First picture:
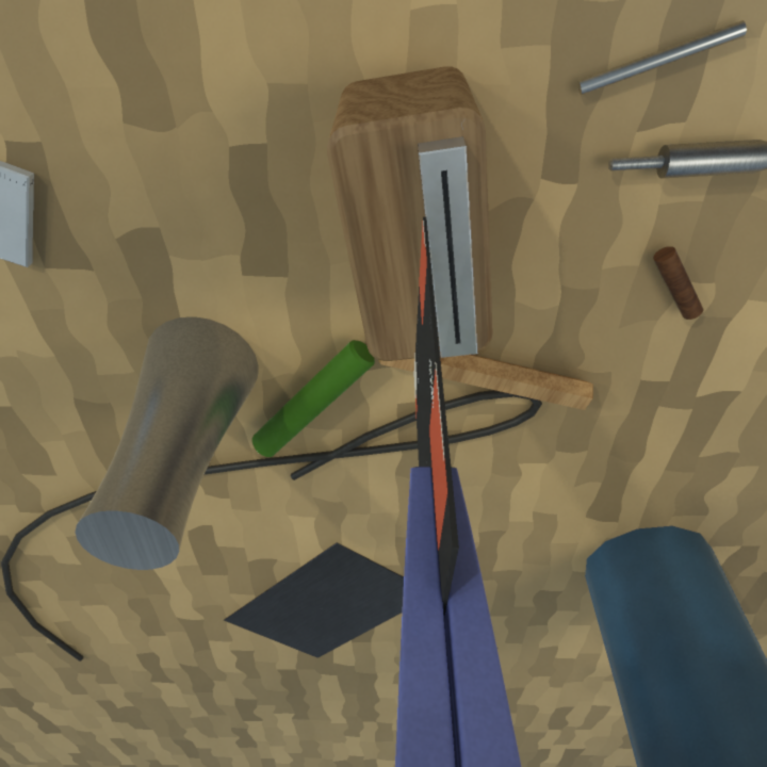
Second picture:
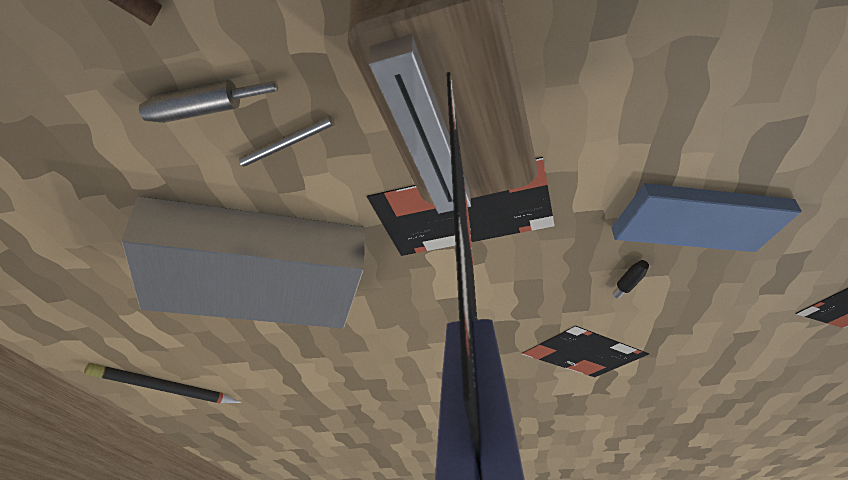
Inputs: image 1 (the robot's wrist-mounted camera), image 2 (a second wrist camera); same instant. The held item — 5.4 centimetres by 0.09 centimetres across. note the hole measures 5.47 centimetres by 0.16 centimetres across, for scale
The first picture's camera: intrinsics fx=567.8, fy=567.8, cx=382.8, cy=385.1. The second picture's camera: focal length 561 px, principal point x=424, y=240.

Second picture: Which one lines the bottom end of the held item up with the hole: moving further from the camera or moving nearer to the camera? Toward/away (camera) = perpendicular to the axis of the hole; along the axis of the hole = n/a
Further
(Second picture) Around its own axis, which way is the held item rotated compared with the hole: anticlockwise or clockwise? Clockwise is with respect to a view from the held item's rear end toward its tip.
Clockwise
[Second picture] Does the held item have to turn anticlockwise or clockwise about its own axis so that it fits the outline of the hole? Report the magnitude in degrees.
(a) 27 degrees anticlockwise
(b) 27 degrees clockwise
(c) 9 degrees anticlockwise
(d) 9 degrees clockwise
c
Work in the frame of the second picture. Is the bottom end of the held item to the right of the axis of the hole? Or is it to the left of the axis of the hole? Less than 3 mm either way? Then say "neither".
Right
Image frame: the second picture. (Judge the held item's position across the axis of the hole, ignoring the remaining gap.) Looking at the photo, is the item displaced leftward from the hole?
No
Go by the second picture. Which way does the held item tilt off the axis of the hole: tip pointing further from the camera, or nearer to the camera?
Further
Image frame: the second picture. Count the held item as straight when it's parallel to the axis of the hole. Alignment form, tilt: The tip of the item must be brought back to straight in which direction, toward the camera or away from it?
The tip must be brought back 7° toward the camera.
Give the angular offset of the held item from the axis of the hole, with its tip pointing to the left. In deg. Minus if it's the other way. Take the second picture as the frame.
-1
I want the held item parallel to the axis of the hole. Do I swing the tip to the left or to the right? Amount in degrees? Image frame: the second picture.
Left, 1 degree
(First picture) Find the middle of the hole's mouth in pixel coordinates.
x=451, y=266
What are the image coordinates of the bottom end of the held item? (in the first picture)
x=419, y=304
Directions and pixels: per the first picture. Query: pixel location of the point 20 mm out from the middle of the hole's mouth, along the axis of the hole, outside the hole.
x=457, y=303
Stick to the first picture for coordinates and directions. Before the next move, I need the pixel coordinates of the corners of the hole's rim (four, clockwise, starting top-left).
x=441, y=173, x=447, y=172, x=460, y=341, x=455, y=342
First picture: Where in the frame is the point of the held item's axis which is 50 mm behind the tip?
x=429, y=452
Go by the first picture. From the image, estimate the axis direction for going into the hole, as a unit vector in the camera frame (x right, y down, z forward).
[0.01, -0.64, 0.77]
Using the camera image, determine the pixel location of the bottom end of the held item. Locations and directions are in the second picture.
x=459, y=158
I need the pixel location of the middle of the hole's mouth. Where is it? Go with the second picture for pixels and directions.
x=427, y=146
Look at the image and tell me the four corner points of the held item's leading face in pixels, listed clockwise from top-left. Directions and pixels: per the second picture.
x=447, y=76, x=450, y=76, x=469, y=222, x=466, y=222
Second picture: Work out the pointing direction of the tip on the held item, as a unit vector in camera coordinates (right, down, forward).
[0.00, -0.73, 0.68]
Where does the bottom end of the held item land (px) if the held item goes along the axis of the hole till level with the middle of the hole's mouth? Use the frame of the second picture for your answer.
x=456, y=128
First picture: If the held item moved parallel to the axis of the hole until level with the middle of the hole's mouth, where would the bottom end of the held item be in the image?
x=418, y=282
